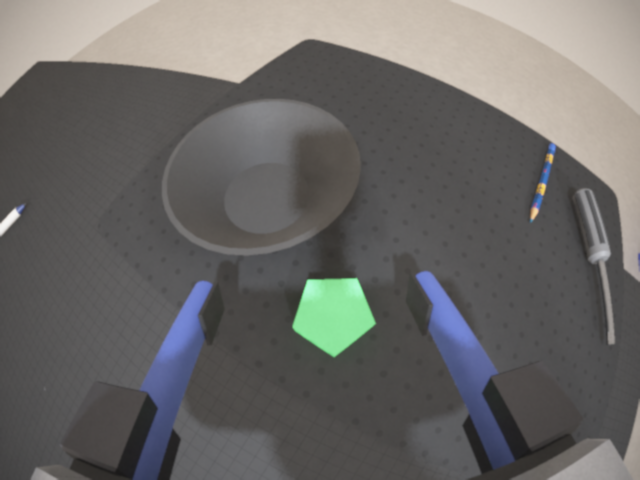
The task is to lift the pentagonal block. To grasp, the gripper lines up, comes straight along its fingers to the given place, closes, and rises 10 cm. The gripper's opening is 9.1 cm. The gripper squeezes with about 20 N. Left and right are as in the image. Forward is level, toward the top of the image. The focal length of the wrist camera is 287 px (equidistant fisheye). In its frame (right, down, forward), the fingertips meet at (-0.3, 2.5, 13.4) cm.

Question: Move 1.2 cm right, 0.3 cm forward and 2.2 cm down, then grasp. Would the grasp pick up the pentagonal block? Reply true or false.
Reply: true
